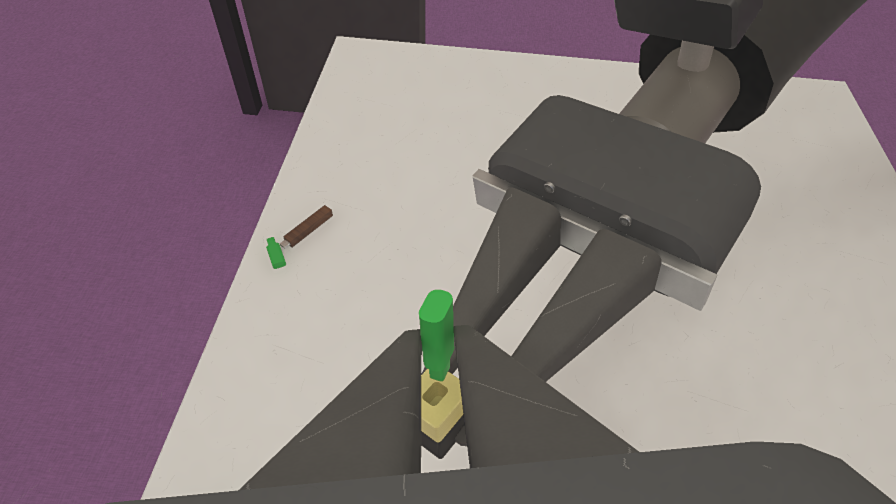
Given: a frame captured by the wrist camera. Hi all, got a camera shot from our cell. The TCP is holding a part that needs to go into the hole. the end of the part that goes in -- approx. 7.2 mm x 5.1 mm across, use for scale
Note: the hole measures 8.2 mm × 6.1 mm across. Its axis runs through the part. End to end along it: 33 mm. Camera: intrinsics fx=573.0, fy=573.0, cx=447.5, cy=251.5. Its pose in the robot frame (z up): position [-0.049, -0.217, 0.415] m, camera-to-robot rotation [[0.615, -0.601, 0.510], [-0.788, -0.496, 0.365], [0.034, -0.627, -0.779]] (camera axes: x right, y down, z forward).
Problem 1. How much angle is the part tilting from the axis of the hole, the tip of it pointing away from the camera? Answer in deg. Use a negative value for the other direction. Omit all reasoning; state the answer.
-2
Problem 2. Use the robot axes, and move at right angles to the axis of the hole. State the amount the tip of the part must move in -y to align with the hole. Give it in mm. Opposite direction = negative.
0.2
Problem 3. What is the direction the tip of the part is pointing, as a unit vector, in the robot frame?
[-0.06, -0.12, -0.99]
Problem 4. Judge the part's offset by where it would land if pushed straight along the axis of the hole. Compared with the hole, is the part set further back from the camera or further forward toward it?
Further back
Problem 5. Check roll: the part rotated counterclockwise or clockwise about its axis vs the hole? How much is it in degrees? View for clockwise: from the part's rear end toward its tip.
18° counterclockwise
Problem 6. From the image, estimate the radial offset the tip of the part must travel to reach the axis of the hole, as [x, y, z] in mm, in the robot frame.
[-3.6, -0.2, 0.1]
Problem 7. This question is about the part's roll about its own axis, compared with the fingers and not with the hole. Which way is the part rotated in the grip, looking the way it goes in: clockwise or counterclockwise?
clockwise
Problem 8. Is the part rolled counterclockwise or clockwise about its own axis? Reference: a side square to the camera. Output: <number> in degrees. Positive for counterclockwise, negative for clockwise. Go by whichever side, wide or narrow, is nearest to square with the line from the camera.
-24
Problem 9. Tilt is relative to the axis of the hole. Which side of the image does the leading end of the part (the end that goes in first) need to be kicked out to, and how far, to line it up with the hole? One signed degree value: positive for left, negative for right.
-2°
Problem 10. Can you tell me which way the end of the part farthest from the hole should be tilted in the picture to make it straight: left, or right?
Left
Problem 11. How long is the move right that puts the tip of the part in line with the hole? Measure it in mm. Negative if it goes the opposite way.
-2.4
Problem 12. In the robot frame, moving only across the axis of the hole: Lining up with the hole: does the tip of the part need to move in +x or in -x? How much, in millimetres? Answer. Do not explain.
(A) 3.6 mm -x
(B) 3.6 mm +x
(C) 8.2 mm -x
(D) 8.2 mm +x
A
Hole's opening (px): (435, 393)
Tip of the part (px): (439, 371)
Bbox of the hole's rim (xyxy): [420, 380, 450, 407]
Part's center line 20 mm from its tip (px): (437, 333)
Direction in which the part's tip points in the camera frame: [0.02, 0.71, 0.70]
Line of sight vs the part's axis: 34°
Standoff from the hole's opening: 8.7 mm
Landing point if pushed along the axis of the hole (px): (441, 385)
